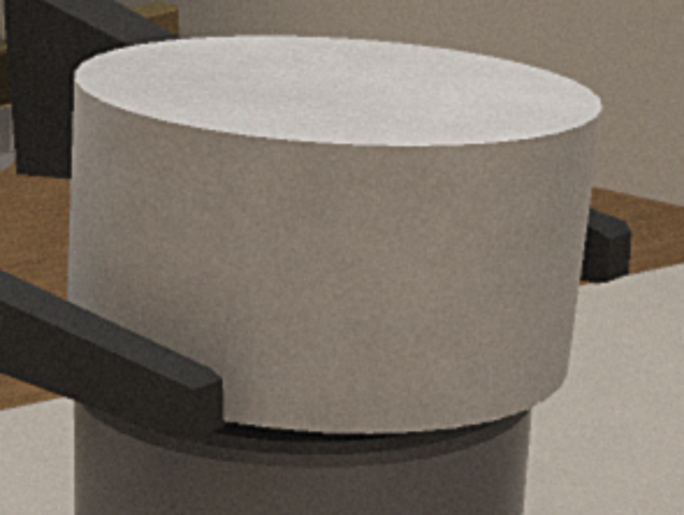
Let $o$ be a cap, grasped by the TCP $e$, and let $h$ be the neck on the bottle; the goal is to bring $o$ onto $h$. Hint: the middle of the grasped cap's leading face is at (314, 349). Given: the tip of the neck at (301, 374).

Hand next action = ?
Swing the cap's tail end 2 degrees to the left, pivoting on its leading end. Shift the cap 1 mm to the left. Then push it straight on.
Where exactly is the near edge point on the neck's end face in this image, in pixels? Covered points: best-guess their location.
(298, 454)
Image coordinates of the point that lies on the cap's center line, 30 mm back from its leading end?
(335, 95)
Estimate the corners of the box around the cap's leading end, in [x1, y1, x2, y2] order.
[67, 279, 566, 433]
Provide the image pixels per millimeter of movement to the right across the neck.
8.4
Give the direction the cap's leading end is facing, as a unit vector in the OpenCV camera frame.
[-0.04, 0.91, 0.42]
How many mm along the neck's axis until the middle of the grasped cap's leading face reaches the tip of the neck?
3 mm
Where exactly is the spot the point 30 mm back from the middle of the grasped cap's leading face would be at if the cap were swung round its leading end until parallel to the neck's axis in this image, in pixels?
(325, 96)
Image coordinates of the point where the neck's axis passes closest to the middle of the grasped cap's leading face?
(302, 347)
